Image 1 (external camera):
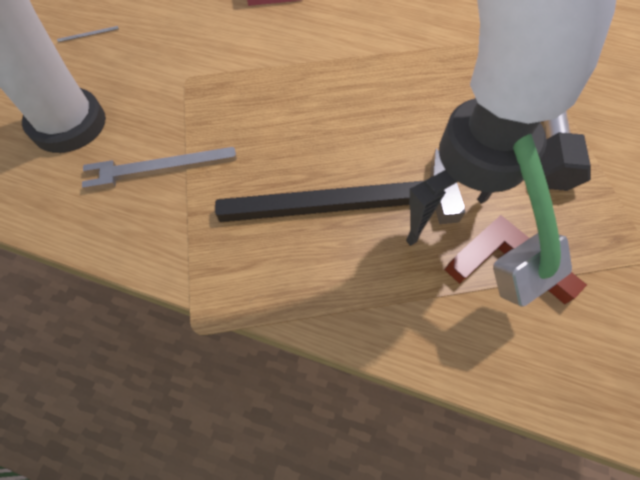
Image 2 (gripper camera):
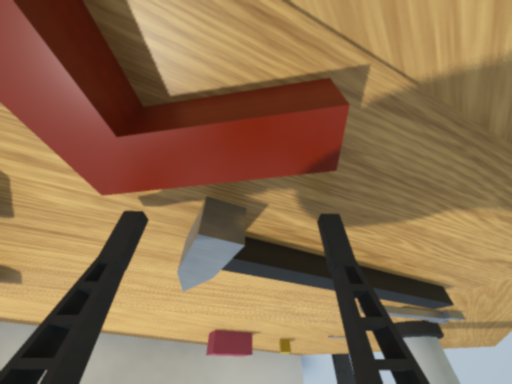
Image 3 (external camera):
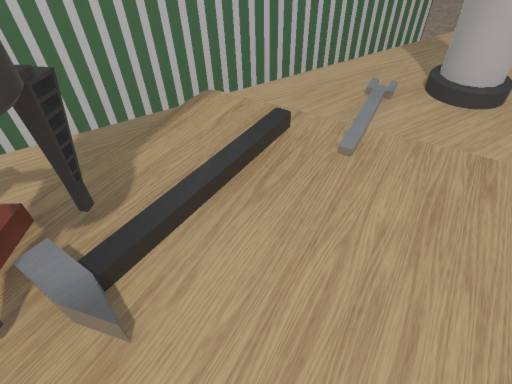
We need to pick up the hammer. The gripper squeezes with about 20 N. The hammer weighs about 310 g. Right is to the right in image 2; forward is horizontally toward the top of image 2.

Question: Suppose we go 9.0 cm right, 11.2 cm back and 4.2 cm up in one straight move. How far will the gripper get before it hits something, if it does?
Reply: About 2.7 cm
